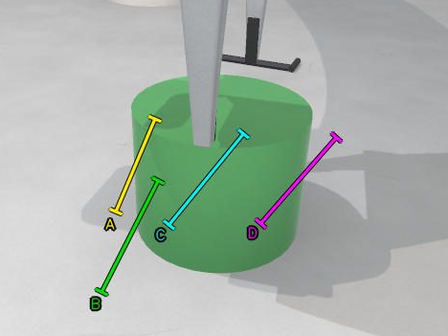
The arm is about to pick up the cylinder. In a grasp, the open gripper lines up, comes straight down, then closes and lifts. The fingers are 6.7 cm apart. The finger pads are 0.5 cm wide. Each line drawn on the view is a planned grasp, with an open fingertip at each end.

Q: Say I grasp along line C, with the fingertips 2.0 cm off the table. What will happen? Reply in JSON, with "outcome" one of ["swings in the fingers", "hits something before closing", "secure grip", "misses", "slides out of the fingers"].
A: {"outcome": "secure grip"}
